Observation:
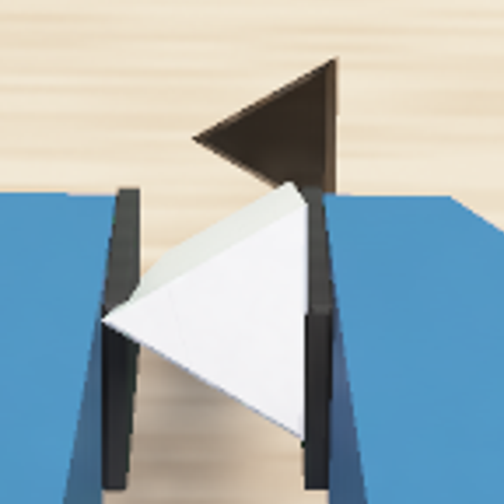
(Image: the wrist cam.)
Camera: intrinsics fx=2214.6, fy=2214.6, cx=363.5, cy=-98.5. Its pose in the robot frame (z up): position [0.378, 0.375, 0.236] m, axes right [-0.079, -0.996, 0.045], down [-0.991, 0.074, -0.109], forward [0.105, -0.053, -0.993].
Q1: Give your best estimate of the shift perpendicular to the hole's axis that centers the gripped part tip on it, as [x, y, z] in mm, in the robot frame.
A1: [9.3, -4.1, 0.0]

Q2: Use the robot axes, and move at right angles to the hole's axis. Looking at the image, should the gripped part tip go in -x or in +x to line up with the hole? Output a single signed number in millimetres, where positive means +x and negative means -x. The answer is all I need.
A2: 9.3

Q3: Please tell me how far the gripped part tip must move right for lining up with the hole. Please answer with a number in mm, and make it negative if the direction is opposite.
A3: 3.4

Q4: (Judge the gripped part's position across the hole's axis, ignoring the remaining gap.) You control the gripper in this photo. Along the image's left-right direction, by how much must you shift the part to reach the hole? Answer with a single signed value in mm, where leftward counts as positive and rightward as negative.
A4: -3.4 mm

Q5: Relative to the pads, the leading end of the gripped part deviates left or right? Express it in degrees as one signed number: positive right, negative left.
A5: 1

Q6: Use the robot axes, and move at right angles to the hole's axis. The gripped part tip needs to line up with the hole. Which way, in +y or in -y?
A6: -y

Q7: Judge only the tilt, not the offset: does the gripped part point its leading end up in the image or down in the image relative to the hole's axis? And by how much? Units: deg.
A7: 0 degrees

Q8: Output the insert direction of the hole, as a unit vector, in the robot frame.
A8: [0.00, 0.00, -1.00]

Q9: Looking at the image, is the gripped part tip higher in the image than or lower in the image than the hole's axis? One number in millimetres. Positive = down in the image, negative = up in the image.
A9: 9.6

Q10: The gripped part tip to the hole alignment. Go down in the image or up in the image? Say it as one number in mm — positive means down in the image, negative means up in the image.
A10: -9.6

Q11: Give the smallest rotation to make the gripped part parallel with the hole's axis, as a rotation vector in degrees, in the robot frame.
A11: [0, 0, 0]

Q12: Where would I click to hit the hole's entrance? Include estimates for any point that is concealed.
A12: (287, 139)

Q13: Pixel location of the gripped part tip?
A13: (248, 252)

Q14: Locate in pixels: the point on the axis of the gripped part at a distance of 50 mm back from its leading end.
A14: (242, 290)

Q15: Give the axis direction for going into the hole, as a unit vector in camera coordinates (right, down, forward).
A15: [-0.04, 0.11, 0.99]

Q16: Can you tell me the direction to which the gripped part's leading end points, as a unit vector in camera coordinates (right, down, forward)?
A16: [-0.04, 0.11, 0.99]

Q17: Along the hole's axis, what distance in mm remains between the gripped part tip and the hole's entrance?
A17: Unclear from nearly end-on: roughly 0 to 9 mm. A look from the side would help.

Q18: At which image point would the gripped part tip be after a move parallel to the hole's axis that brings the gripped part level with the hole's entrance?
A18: (248, 251)
